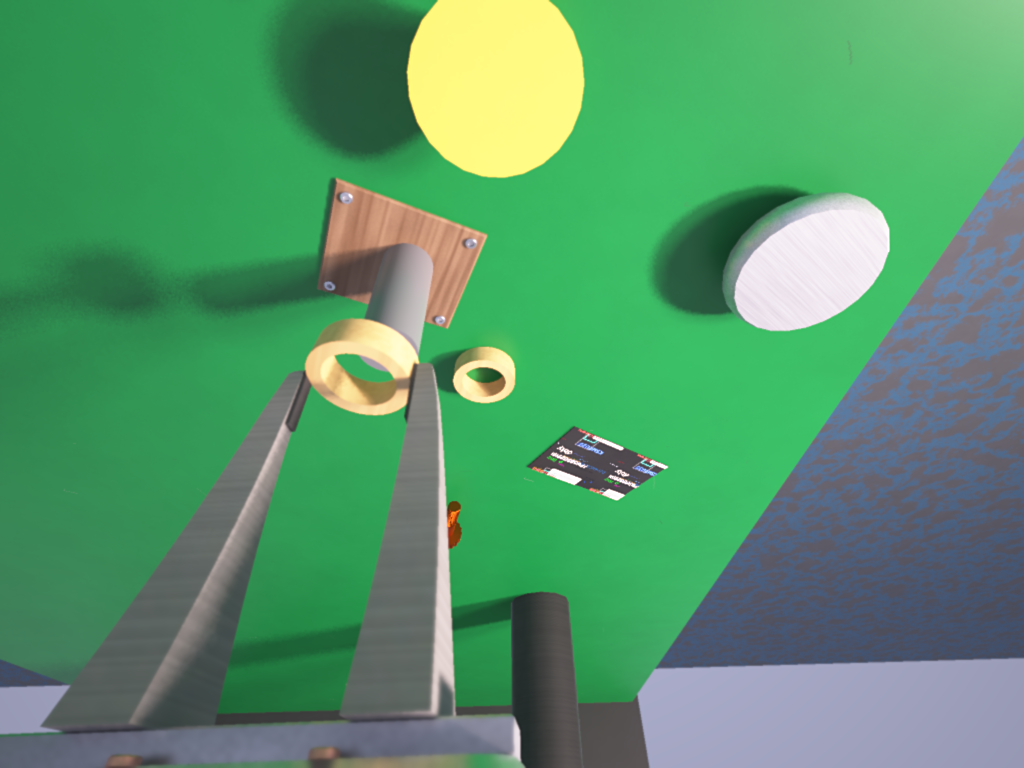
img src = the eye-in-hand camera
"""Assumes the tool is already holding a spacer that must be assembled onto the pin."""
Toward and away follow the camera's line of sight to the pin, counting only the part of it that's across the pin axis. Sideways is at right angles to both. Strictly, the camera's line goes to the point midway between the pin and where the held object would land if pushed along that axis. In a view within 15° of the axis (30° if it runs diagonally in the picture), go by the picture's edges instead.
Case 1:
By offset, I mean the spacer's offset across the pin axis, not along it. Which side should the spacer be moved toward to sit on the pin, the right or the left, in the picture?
right
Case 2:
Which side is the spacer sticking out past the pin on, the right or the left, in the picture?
left
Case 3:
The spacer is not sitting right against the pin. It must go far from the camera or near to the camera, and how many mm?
Far from the camera, by 11.4 mm.
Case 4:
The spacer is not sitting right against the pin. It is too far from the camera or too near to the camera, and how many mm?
Too near to the camera, by 11.4 mm.
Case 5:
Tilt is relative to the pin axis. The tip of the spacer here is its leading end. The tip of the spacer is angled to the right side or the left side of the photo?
It is angled to the right side.
